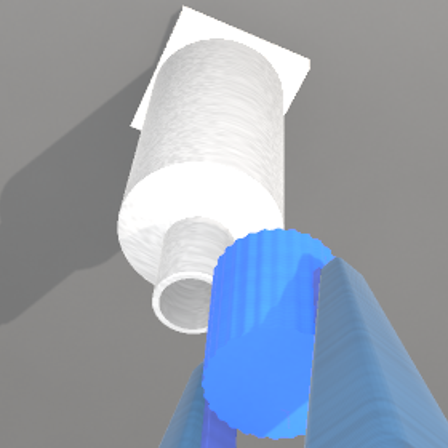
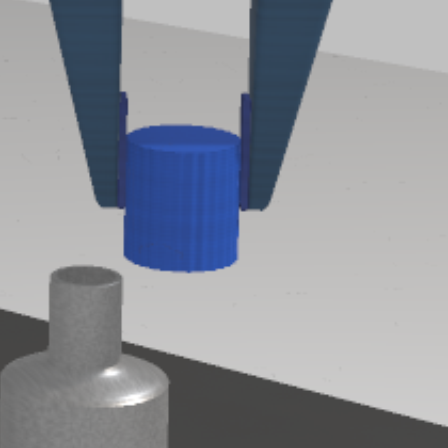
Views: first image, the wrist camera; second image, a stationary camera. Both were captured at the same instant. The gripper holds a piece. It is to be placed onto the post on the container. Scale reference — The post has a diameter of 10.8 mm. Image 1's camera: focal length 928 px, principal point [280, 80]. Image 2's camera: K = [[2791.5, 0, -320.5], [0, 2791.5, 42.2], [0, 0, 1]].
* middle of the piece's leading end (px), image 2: [180, 255]
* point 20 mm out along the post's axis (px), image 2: [88, 145]
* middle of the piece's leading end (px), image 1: [277, 281]
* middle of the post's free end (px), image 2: [86, 275]
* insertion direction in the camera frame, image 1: [0.00, -0.45, 0.89]
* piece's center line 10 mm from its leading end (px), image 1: [277, 335]
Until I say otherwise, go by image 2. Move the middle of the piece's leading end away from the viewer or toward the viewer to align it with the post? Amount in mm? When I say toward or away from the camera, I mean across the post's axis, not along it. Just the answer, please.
2.3 mm away
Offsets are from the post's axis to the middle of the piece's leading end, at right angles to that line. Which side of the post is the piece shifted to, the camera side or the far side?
The camera side, 2.3 mm.
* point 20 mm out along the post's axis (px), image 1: [176, 419]
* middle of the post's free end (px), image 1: [191, 304]
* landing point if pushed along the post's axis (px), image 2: [179, 283]
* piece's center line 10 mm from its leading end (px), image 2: [182, 190]
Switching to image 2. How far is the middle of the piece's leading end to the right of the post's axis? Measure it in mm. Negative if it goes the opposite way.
13.7
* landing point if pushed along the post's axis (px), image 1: [277, 260]
